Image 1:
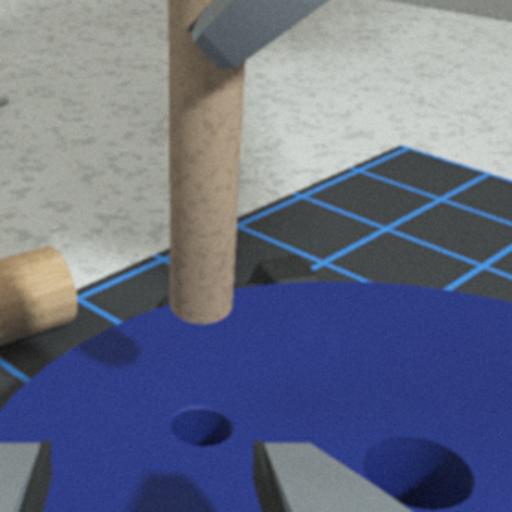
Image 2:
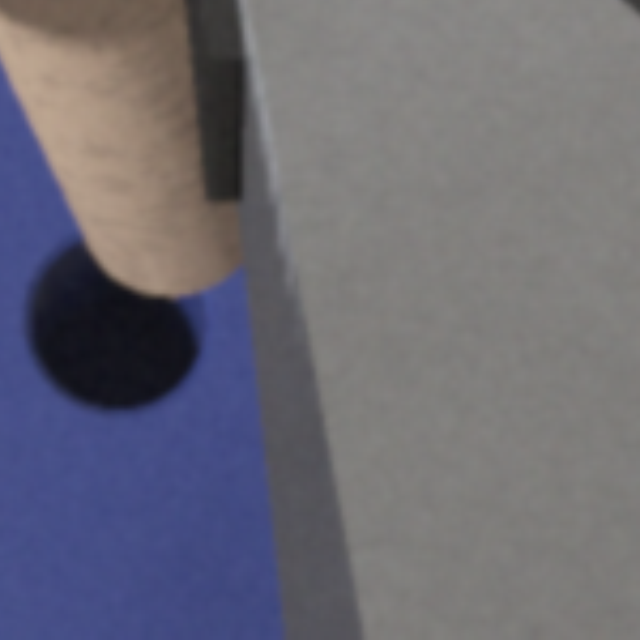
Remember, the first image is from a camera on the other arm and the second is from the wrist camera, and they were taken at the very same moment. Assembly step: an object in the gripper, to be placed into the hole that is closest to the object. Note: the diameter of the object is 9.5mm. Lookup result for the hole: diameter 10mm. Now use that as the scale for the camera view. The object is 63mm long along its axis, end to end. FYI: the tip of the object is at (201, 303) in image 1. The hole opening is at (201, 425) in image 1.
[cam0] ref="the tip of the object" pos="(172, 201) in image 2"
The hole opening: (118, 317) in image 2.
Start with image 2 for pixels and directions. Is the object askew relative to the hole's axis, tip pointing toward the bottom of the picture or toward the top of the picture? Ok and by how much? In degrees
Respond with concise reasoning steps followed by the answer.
Tip at (172, 201)
20 mm back along its center line: (123, 67)
If it were straight, that would be at (190, 85)
The difference has a component of 19.5 px toward the top of the picture
At about 22.09 px/mm, that's 19.5 / 22.09 = 0.9 mm
Its top leans asin(0.9 / 20) = 3° that way, so its tip points toward the bottom of the picture
Final answer: 3 degrees down
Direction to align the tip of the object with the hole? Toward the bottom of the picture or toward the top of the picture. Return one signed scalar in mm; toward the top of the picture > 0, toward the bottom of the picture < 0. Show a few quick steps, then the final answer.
Tip at (172, 201), hole at (118, 317)
Gap along the axis ≈ 21.9 mm
Pushed straight in, it lands at (157, 299)
Its miss has a component of 18.5 px toward the top of the picture
Scale that way ≈ 17.91 px/mm
Offset = 18.5 / 17.91 = 1.0 mm
Final answer: -1.0
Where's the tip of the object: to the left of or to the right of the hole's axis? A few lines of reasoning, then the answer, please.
Tip at (172, 201), hole at (118, 317)
Gap along the axis ≈ 21.9 mm
Pushed straight in, it lands at (157, 299)
Its miss has a component of 39.2 px to the right
Scale that way ≈ 17.66 px/mm
Offset = 39.2 / 17.66 = 2.2 mm
Final answer: right
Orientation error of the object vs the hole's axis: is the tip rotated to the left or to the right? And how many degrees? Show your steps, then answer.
Tip at (172, 201)
20 mm back along its center line: (123, 67)
If it were straight, that would be at (190, 85)
The difference has a component of 66.5 px to the left
At about 22.6 px/mm, that's 66.5 / 22.6 = 2.9 mm
Its top leans asin(2.9 / 20) = 8° that way, so its tip points to the right
Final answer: 8 degrees right
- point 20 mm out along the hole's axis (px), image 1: (208, 322)
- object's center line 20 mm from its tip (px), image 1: (203, 191)
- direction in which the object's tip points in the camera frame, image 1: [0.02, 0.74, 0.68]
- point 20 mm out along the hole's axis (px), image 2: (127, 231)
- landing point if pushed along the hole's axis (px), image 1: (194, 416)
